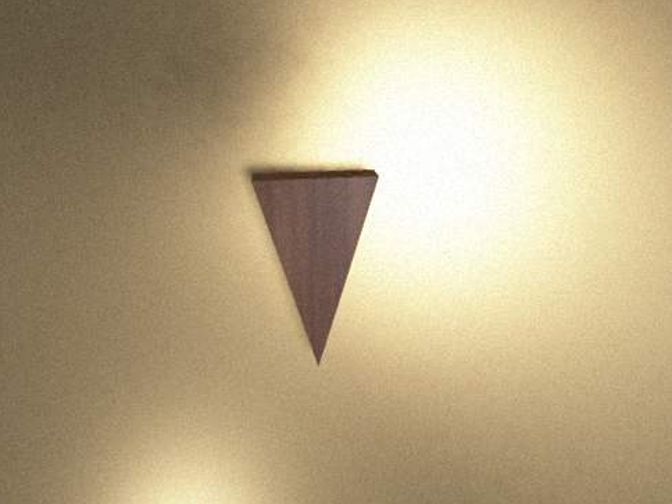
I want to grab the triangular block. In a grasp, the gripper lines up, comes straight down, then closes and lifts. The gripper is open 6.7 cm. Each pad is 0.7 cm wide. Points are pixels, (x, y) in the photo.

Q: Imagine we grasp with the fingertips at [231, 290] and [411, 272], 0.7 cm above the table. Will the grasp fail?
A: No.
